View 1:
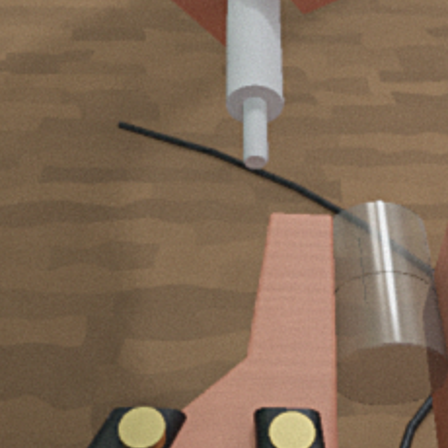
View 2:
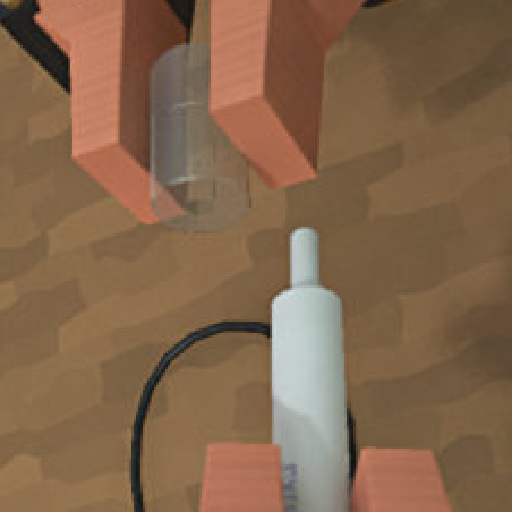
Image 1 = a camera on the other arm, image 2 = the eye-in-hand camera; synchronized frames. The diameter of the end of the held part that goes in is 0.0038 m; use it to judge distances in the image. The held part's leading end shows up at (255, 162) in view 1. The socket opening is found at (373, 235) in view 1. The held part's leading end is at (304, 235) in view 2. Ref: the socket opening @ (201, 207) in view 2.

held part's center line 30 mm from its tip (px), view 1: (253, 27)
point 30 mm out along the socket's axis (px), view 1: (357, 104)
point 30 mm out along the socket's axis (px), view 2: (205, 390)
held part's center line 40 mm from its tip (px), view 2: (311, 503)
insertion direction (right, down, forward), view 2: [-0.02, -0.96, 0.29]
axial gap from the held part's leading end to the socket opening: 12 mm
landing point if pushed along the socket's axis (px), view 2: (300, 161)
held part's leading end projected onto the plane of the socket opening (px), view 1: (254, 219)
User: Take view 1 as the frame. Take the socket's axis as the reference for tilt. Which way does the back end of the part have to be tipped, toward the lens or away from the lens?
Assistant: Away from the lens
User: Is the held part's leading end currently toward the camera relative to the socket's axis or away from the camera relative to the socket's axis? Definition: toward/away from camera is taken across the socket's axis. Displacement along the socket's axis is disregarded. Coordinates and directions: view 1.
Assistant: toward
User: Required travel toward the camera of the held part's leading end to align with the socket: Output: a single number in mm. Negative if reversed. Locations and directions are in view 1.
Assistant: -5
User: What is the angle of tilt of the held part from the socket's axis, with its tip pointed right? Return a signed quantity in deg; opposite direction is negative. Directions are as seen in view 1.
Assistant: +0.3
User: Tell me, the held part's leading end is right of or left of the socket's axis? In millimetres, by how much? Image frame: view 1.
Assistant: left, 17 mm
